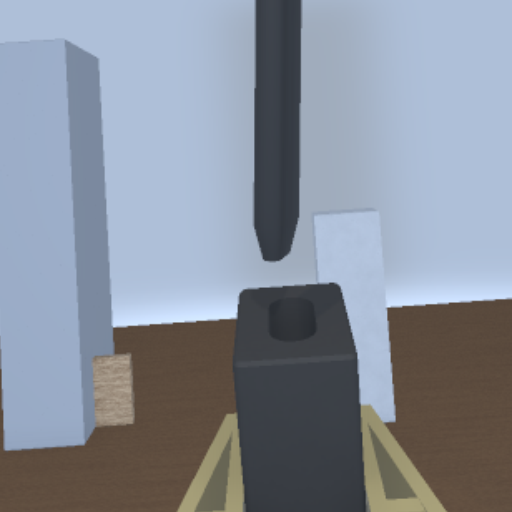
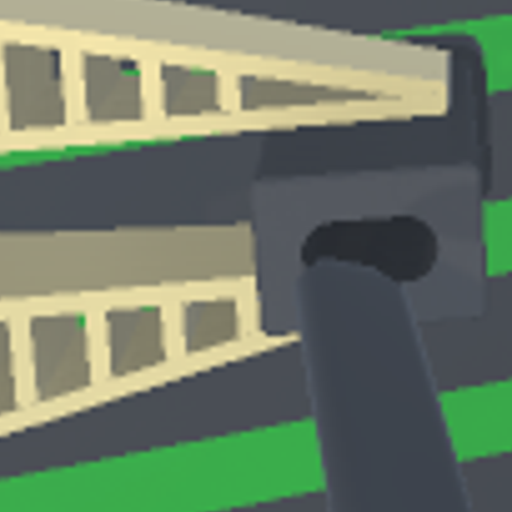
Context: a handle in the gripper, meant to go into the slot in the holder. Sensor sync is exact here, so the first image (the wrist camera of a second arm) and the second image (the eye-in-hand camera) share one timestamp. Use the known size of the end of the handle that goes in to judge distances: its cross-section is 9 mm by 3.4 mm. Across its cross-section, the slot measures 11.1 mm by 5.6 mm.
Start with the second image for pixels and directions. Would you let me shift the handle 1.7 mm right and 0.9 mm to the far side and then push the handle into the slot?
Not yet. Swing the handle's rear end 8 degrees left and 4 degrees to the near side, pivoting on its leading end. Twist it 19 degrees counterclockwise, as seen from its rear end. Then make that move, and push it straight in.
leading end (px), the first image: (276, 255)
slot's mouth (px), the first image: (291, 317)
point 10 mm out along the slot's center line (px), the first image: (286, 237)
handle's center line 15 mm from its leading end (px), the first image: (278, 124)
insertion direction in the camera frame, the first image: [0.07, 0.98, 0.16]
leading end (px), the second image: (346, 274)
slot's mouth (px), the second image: (370, 251)
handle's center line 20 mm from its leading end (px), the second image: (374, 394)
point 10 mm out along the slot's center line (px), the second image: (366, 294)
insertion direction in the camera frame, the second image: [-0.06, -0.14, 0.99]
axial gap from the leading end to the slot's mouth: 8.4 mm
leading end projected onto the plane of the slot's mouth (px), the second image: (350, 239)
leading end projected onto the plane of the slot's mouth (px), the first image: (282, 324)
